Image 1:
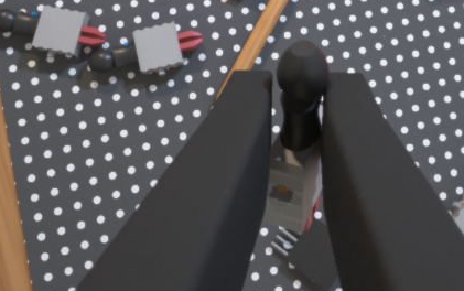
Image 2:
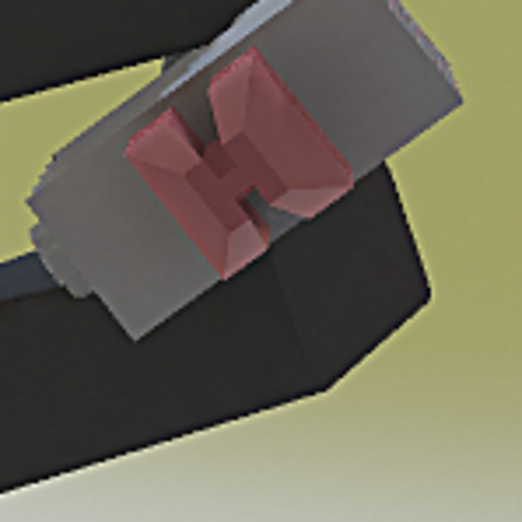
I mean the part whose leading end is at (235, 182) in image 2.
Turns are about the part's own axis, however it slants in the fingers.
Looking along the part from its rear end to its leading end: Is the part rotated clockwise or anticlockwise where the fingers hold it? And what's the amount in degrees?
Clockwise, 19°
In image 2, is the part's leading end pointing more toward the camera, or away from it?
Toward
